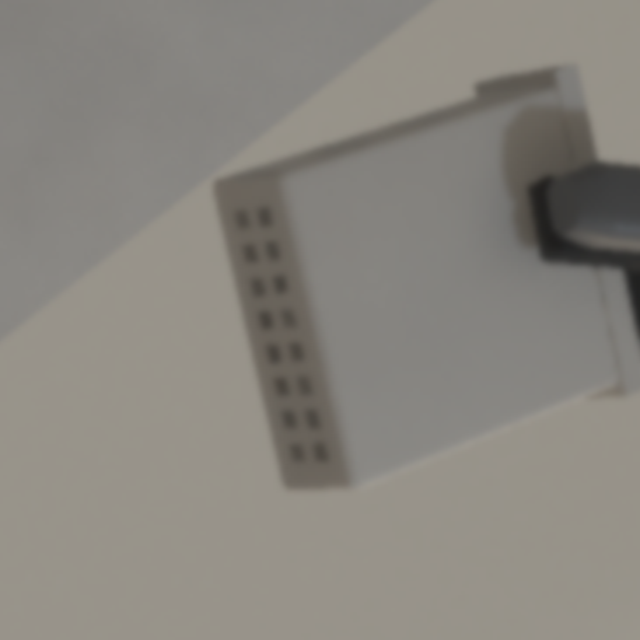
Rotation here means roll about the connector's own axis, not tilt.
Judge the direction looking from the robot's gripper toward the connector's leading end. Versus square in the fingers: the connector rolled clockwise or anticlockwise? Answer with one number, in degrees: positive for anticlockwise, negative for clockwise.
16.8

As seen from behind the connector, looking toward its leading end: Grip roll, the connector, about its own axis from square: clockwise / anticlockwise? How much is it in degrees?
16.8° anticlockwise

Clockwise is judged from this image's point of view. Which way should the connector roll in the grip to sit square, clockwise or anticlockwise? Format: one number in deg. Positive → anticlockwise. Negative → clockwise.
16.8

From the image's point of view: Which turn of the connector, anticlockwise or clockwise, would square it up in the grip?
Anticlockwise
